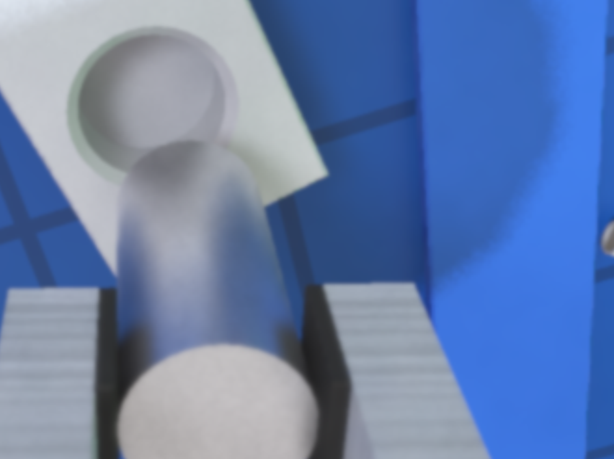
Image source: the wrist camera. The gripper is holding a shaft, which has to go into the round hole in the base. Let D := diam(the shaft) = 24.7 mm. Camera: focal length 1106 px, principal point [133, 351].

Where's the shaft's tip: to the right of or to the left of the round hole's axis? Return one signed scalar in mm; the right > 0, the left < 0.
1
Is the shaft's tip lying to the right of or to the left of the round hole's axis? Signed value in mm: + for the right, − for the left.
1
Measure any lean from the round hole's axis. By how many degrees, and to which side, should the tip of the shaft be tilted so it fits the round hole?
4° to the left
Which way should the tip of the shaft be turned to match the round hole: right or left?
Left
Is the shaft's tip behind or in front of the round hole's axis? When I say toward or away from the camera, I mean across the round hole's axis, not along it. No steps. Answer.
behind
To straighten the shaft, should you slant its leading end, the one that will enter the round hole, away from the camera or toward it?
toward
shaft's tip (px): [188, 208]
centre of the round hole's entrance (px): [153, 112]
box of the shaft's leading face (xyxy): [116, 140, 260, 271]
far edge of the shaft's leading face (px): [205, 269]
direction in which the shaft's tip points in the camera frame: [-0.02, -0.54, 0.84]
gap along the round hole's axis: 11 mm
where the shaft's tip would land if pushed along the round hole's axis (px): [181, 182]
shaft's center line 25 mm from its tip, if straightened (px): [209, 282]
